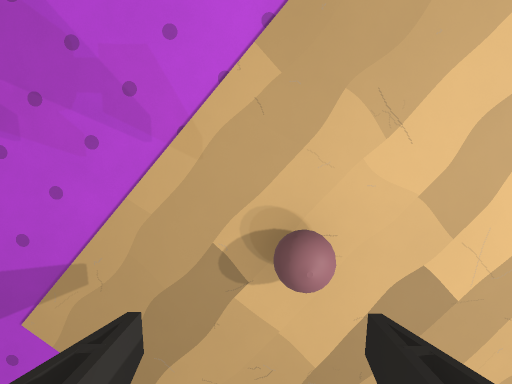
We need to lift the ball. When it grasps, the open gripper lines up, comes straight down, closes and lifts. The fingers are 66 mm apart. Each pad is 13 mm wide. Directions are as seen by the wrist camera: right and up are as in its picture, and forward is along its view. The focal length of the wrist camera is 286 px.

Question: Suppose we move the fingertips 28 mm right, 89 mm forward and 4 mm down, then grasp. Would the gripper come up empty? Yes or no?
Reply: No
